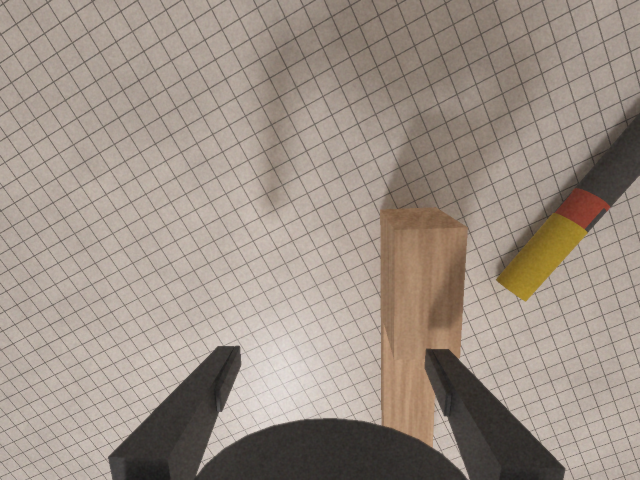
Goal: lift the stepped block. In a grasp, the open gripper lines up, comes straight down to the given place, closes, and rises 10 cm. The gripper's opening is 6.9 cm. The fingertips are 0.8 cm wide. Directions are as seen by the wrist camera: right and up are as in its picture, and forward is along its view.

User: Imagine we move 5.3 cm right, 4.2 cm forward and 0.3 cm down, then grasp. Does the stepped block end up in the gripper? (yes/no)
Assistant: no
